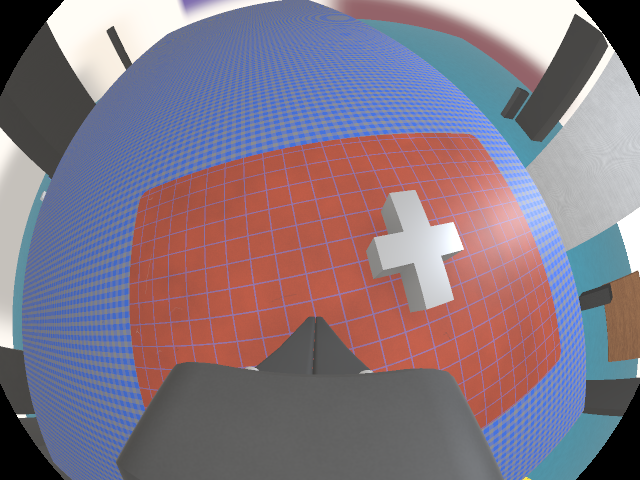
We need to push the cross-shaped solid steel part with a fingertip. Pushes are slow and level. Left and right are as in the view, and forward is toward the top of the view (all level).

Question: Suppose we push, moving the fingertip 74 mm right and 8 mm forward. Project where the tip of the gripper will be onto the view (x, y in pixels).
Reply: (436, 299)

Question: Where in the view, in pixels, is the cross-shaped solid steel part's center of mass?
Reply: (415, 250)

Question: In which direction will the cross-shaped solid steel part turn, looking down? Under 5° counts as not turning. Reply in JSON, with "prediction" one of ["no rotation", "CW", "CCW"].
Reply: {"prediction": "CCW"}

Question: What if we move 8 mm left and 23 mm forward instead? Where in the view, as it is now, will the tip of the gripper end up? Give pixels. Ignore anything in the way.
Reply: (301, 279)

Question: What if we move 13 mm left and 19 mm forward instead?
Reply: (292, 286)
